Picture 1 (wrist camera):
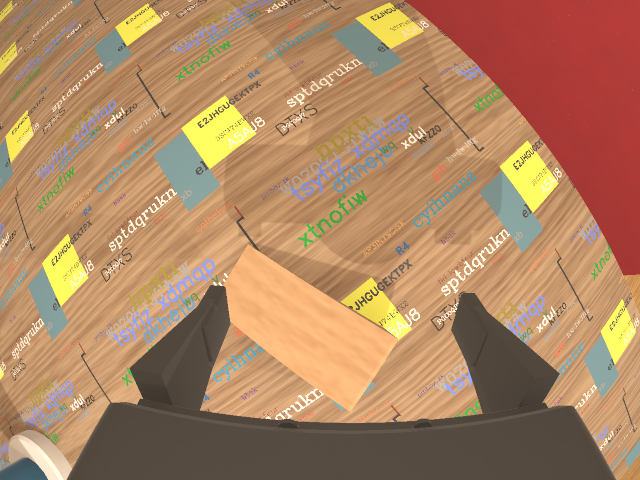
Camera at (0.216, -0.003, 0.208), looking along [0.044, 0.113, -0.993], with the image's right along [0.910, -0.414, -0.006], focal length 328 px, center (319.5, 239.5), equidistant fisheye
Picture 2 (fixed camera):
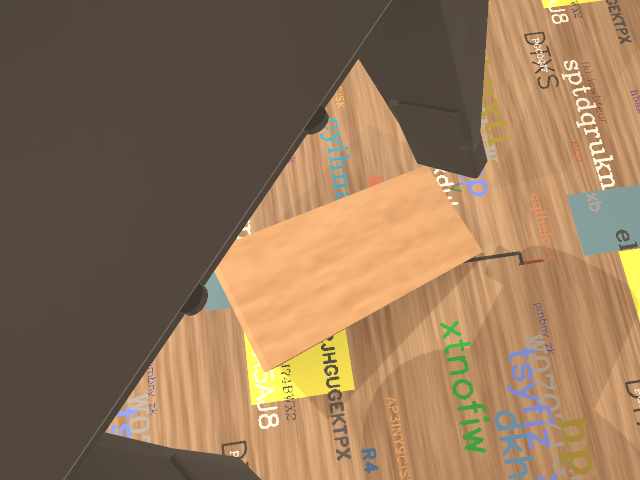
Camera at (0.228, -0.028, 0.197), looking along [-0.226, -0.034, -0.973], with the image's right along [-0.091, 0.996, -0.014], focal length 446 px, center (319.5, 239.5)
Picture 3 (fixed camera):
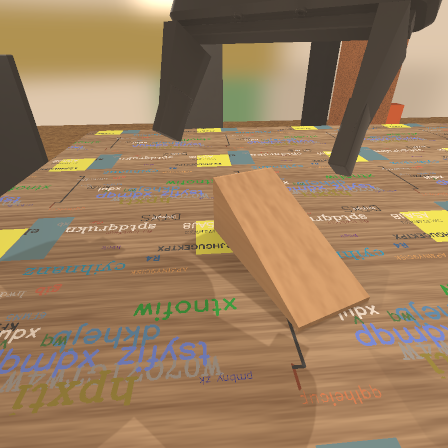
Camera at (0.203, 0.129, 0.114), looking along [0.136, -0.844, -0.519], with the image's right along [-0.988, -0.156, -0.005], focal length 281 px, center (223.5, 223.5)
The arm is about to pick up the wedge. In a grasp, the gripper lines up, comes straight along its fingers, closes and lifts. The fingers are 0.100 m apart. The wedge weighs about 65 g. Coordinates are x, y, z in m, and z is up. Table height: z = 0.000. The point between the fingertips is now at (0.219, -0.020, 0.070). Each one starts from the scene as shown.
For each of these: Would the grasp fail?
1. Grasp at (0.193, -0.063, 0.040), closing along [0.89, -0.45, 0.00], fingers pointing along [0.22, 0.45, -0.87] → Yes.
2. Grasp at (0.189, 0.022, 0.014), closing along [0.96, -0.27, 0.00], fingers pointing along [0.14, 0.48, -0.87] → Yes.
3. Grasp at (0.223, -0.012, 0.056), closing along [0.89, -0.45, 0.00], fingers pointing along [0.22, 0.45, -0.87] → Yes.
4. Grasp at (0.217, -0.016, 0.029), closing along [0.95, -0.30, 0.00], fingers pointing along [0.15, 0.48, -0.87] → Yes.
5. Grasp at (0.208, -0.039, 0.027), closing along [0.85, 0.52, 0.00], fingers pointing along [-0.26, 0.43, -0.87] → No.
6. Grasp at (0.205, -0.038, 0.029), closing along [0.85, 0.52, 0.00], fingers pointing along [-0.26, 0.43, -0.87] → No.
